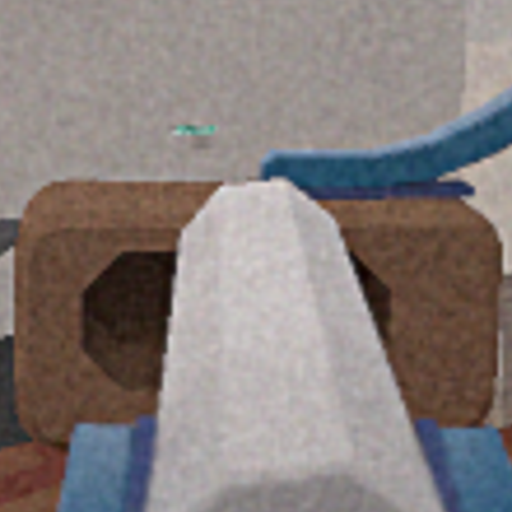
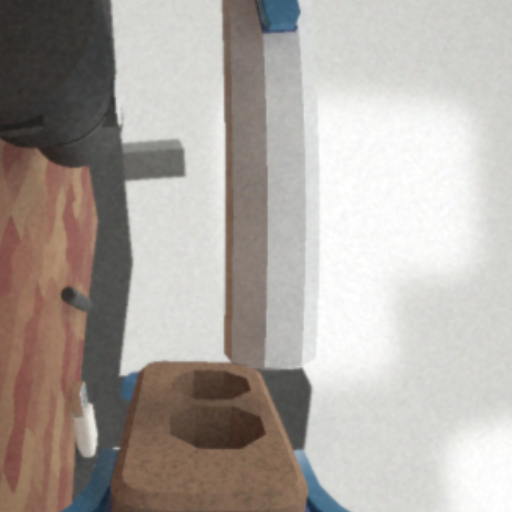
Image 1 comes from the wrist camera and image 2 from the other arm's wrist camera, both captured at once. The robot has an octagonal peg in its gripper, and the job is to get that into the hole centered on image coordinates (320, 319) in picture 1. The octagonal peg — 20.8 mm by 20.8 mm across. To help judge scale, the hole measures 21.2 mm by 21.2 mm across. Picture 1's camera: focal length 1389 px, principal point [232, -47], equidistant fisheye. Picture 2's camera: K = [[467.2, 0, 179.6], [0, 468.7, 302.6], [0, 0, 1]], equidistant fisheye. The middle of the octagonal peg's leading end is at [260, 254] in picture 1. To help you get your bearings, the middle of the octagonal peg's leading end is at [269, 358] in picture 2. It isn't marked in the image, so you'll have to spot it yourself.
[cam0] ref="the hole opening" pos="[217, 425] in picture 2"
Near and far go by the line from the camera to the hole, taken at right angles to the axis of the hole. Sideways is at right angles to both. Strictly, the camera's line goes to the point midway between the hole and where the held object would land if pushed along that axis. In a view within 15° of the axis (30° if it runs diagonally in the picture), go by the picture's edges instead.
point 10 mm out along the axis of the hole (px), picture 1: [331, 337]
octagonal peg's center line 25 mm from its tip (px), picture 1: [266, 305]
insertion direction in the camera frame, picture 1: [-0.10, -0.01, 0.99]
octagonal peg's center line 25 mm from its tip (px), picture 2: [272, 253]
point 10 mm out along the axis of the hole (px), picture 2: [219, 384]
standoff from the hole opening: 12 mm
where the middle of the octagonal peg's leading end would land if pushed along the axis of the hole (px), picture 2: [265, 405]
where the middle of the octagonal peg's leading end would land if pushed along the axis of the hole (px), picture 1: [250, 236]

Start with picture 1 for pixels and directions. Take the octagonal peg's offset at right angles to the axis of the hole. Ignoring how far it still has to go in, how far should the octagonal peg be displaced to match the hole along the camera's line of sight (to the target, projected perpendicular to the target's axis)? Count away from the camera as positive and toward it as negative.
+16 mm

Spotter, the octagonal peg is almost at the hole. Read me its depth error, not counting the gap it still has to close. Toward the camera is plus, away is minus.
+16 mm

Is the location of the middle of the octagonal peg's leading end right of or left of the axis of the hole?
left

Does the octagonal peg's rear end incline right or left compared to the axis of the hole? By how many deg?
5° left
